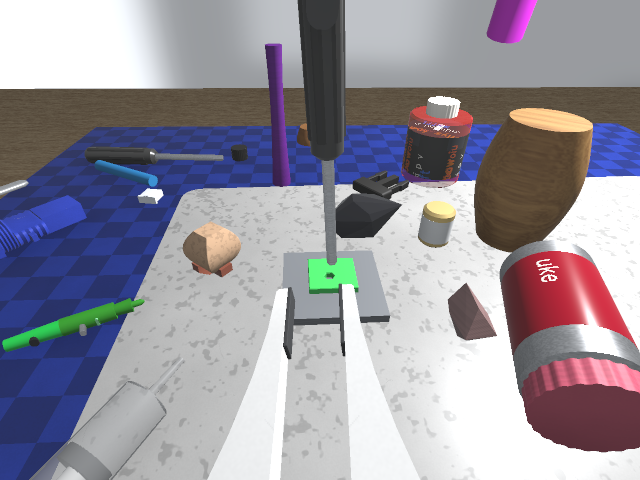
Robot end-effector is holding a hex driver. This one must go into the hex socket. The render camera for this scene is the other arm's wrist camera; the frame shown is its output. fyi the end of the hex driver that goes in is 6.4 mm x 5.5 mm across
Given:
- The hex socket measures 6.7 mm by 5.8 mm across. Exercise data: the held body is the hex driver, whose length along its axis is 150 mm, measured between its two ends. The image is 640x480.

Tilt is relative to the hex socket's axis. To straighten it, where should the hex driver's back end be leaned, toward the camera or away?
It should be leaned away from the camera.
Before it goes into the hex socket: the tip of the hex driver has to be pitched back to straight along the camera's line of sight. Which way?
Toward the lens
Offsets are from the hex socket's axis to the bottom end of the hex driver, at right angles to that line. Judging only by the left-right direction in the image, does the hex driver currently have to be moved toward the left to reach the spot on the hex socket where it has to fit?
Yes
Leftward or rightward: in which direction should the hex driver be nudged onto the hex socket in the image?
Leftward
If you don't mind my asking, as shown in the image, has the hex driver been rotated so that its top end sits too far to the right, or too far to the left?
Its top end sits 3.2° too far to the left.
